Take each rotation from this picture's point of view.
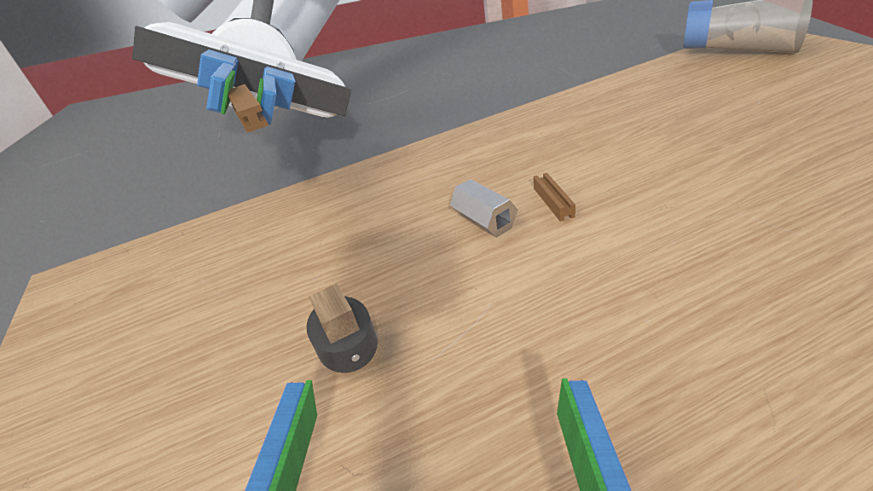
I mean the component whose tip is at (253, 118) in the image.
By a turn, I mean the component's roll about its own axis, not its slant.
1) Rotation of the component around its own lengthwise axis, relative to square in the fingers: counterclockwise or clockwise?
Counterclockwise

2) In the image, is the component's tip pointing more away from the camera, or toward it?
Toward
